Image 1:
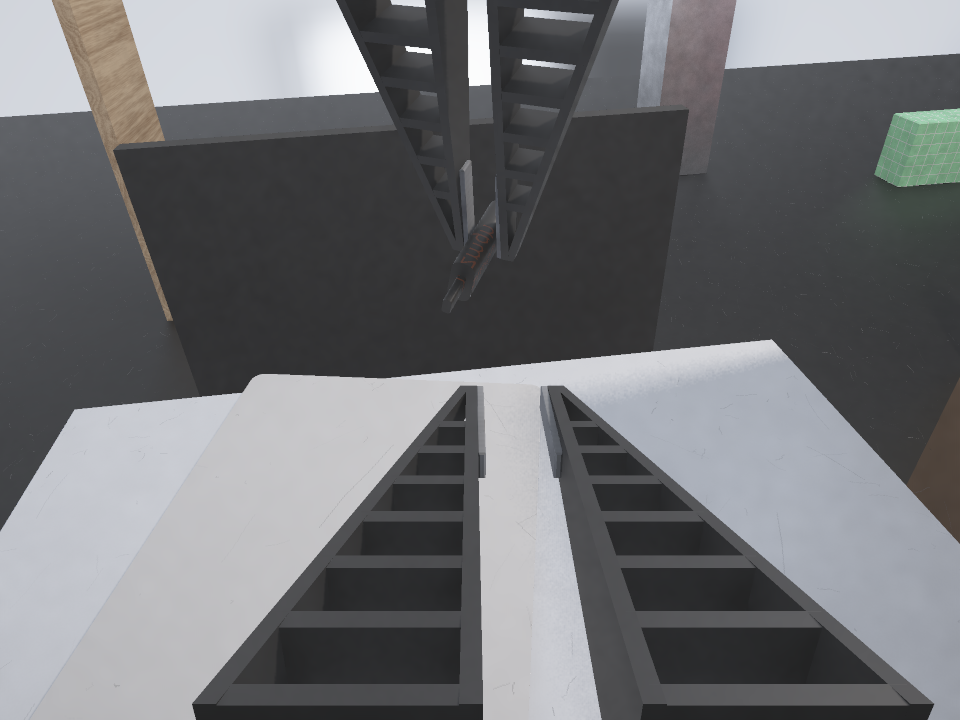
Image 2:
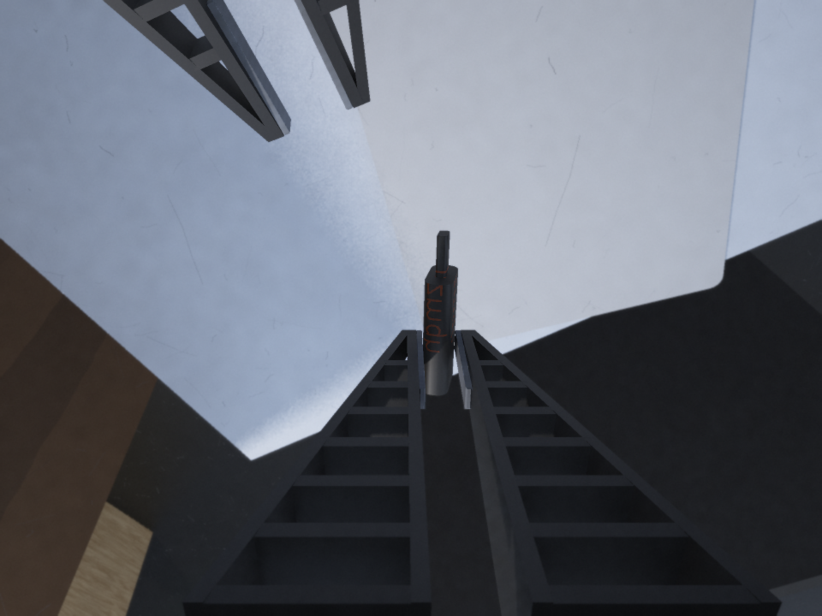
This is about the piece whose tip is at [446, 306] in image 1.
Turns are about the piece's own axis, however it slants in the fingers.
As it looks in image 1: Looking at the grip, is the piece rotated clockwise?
Yes
